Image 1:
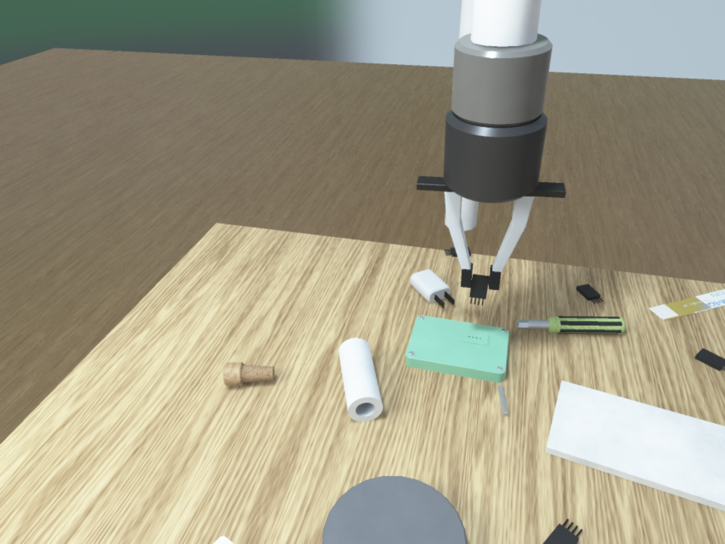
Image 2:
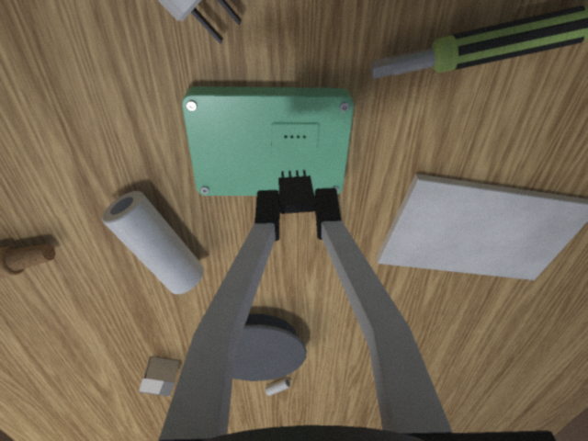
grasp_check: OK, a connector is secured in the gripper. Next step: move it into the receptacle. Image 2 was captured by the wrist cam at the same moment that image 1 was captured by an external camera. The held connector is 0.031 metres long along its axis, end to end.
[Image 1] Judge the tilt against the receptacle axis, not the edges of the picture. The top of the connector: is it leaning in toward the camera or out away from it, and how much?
Out away from the camera, 3 degrees
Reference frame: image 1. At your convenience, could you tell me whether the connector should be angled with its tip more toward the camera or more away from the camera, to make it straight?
Away
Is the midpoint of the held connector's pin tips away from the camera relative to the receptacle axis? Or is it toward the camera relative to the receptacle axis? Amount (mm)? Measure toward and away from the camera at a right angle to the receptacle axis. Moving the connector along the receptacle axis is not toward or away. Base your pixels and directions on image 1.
Away, 2 mm
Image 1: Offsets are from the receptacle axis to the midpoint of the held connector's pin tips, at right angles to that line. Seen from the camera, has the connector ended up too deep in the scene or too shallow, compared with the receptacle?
Too deep
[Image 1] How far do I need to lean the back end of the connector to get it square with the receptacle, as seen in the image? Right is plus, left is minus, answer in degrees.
-2°
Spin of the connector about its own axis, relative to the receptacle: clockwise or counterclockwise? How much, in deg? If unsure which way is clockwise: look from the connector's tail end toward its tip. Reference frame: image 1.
Counterclockwise, 3 degrees
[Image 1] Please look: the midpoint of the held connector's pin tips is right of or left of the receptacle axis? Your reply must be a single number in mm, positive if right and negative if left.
-2
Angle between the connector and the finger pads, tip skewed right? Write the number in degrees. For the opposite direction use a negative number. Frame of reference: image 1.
-3
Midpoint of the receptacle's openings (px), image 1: (475, 337)
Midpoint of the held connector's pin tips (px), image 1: (476, 304)
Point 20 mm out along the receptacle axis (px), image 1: (477, 321)
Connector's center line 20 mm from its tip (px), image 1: (479, 286)
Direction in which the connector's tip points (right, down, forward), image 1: [-0.02, 0.85, 0.52]
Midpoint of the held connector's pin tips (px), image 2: (293, 171)
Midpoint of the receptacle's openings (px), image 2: (295, 136)
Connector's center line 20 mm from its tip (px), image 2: (296, 194)
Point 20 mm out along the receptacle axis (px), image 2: (296, 155)
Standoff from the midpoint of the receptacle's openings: 38 mm
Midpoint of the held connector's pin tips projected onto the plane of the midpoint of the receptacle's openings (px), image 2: (290, 134)
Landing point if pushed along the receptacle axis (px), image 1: (472, 335)
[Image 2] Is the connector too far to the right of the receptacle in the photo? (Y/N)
N
